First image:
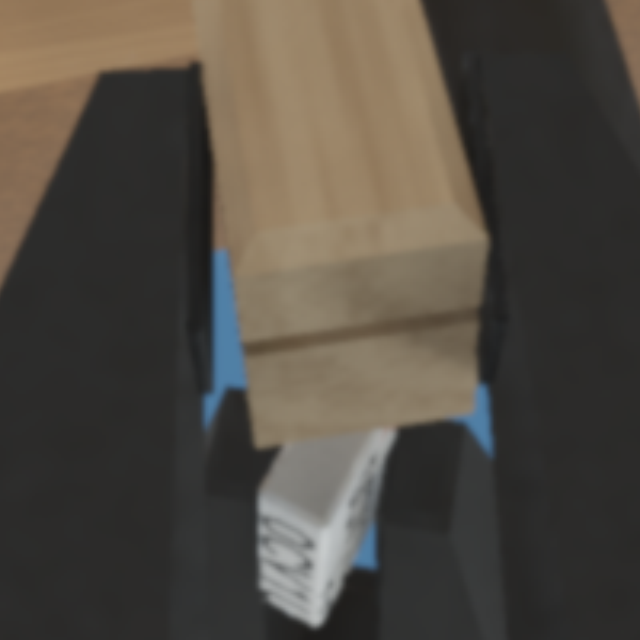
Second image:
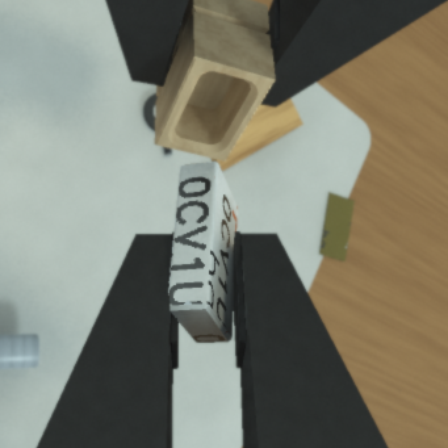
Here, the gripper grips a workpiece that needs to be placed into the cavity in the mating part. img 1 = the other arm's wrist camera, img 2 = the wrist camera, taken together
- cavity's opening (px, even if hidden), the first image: (337,293)
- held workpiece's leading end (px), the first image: (332,435)
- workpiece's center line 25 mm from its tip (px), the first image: (324,539)
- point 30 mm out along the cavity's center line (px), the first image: (346,474)
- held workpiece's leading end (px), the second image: (210,186)
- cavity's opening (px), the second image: (211,115)
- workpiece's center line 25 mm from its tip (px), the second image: (201,315)
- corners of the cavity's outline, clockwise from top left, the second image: (203,73), (255,88), (218,151), (171,140)
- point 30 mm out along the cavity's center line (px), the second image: (214,242)
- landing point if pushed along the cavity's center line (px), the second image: (208,108)
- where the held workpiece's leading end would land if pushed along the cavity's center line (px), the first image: (325,313)
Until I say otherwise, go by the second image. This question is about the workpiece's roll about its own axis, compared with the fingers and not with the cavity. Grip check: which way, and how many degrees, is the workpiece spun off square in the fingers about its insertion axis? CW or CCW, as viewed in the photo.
CCW 16.8°
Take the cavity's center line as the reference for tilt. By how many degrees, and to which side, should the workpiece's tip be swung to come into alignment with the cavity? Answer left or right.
4.5 degrees, left
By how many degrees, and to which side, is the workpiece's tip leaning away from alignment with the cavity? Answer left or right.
4.5 degrees, right
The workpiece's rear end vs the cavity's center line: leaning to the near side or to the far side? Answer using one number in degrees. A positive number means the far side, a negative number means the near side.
3.8
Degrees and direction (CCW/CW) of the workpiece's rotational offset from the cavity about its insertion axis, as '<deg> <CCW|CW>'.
36.5 CCW
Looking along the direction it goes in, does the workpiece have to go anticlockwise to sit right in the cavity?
No
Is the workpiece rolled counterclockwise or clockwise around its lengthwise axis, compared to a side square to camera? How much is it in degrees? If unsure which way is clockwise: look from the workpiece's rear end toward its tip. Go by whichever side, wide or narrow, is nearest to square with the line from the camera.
counterclockwise, 17.7°
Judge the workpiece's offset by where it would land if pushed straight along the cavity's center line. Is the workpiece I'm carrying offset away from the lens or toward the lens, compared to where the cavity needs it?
It's offset toward the lens.
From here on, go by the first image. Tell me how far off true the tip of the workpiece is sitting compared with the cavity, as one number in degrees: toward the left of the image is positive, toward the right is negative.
-3.3°
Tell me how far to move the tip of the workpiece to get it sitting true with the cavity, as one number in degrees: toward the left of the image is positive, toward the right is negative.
3.3°
